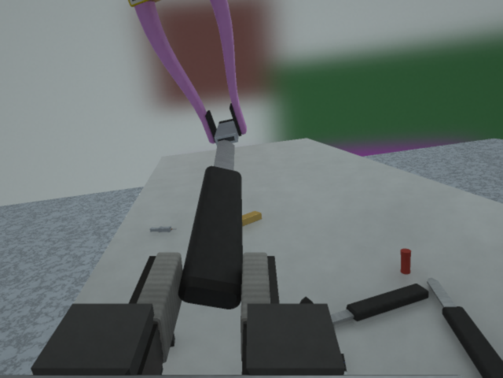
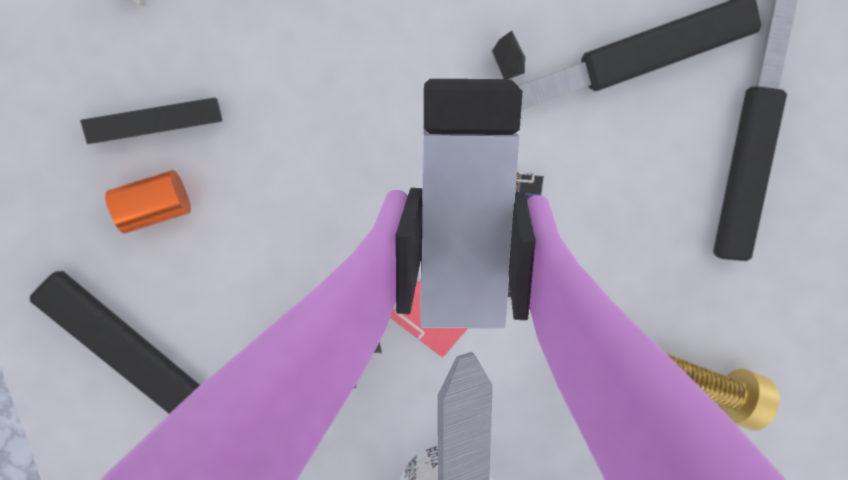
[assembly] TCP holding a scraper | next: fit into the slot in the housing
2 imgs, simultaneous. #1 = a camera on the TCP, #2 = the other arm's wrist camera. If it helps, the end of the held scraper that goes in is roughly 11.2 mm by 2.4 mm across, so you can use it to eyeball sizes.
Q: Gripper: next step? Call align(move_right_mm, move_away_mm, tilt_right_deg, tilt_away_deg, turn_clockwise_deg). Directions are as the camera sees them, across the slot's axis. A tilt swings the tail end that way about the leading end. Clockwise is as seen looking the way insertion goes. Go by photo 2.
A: align(-1.1, 1.1, -2, -1, -26)

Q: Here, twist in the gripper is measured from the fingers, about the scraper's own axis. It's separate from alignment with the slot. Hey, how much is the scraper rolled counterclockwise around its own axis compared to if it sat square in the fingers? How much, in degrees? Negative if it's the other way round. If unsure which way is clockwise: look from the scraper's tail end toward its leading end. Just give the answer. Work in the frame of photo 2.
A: -14

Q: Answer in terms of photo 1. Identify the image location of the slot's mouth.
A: [226, 139]

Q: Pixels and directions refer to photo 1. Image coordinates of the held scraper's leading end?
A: [226, 141]

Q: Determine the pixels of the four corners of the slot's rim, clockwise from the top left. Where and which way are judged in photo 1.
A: [217, 139], [233, 136], [234, 140], [218, 143]

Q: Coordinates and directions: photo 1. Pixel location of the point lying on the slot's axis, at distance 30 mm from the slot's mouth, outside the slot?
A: [223, 154]

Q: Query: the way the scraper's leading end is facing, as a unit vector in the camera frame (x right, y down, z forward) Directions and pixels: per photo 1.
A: [-0.03, -0.44, 0.90]

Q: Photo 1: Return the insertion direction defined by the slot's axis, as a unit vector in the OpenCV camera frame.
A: [0.00, -0.44, 0.90]

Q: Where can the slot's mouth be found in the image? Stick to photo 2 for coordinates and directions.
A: [461, 320]

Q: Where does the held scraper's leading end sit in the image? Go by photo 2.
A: [465, 355]

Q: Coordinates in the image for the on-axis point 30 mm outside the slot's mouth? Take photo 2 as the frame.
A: [456, 446]

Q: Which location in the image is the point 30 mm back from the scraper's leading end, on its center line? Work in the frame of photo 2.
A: [464, 476]

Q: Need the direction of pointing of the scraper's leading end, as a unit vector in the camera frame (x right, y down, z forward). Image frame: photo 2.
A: [-0.01, -0.92, -0.39]

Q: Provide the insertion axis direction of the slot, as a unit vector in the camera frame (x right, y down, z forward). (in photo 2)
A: [0.02, -0.93, -0.38]

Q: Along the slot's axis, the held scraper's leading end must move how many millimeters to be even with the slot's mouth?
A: 7.1 mm

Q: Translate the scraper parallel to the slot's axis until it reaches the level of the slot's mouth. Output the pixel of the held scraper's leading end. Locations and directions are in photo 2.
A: [467, 323]

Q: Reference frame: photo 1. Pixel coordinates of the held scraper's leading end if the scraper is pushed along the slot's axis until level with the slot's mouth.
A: [227, 138]
